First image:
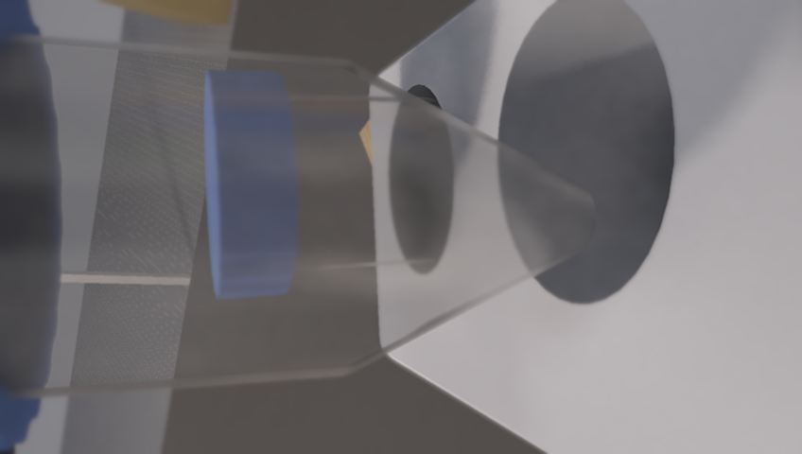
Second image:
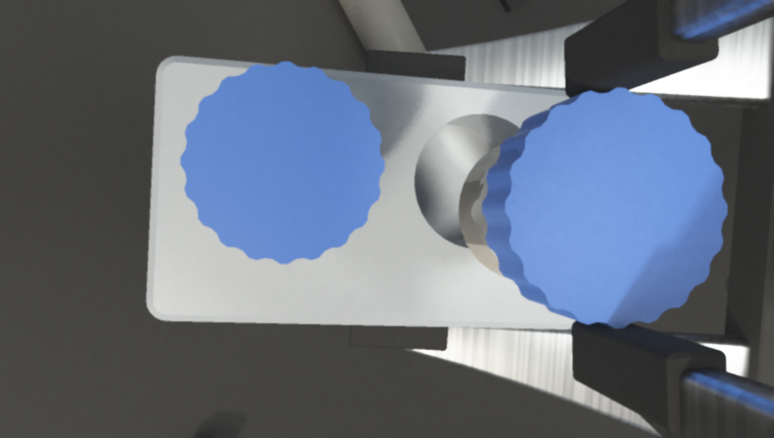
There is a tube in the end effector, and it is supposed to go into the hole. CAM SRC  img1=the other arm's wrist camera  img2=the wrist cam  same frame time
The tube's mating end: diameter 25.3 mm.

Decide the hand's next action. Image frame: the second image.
Swing the tube's back end 2 degrees down in the image, pivoting on its leading end. Move the tube 6.4 mm up in the image. Then guide it straight in.
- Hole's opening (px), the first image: (567, 151)
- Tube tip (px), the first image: (575, 218)
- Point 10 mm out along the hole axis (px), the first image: (470, 152)
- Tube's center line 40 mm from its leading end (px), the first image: (106, 217)
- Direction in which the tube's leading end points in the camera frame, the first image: [0.95, 0.00, 0.32]
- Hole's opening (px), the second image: (480, 181)
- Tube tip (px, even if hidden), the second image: (485, 211)
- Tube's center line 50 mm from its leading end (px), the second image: (602, 208)
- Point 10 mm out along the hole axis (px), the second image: (496, 181)
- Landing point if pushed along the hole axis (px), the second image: (485, 211)
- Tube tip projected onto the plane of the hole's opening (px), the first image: (578, 218)

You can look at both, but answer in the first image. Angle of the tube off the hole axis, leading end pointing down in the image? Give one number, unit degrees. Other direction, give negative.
2

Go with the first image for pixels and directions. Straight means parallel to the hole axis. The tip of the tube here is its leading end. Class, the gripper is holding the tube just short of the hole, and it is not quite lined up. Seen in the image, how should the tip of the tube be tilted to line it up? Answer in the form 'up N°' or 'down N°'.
up 2°
